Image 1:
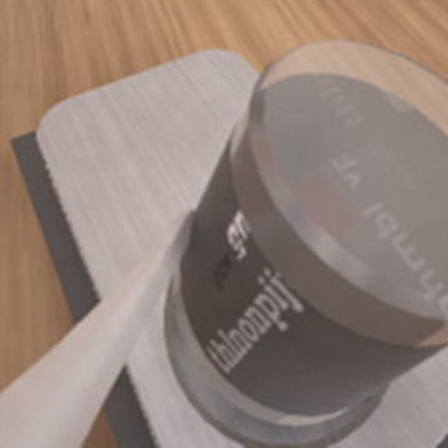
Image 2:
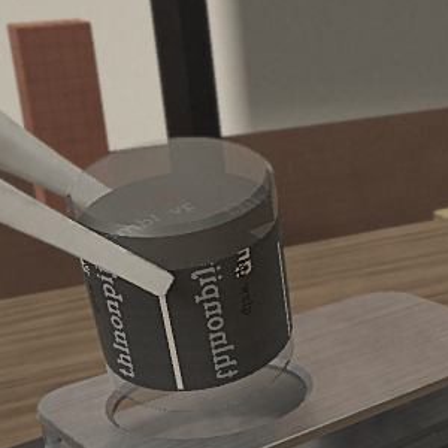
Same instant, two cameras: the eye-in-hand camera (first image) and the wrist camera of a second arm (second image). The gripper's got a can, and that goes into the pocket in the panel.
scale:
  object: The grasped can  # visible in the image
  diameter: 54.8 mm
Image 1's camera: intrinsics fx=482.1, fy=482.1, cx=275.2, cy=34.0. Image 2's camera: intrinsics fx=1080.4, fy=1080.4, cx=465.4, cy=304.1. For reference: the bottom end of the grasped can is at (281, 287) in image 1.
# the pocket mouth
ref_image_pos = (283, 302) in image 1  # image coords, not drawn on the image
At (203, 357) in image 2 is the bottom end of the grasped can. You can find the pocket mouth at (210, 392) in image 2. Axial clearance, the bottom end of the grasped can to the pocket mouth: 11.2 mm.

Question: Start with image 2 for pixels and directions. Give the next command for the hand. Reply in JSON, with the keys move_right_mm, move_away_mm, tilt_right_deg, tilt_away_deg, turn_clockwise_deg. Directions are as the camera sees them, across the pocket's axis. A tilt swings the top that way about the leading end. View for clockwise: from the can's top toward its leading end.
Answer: {"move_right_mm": 0.9, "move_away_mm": -1.5, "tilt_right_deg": 3, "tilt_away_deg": 15, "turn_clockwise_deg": 0}
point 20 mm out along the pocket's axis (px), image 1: (291, 266)
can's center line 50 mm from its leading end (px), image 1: (375, 175)
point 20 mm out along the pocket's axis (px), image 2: (203, 331)
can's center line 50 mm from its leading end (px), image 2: (176, 211)
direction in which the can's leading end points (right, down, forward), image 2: [0.01, 0.82, 0.57]
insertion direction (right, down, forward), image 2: [0.03, 0.94, 0.33]
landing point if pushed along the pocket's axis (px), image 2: (207, 391)
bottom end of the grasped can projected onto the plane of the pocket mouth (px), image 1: (277, 306)

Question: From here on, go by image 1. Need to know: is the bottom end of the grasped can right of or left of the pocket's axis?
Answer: left
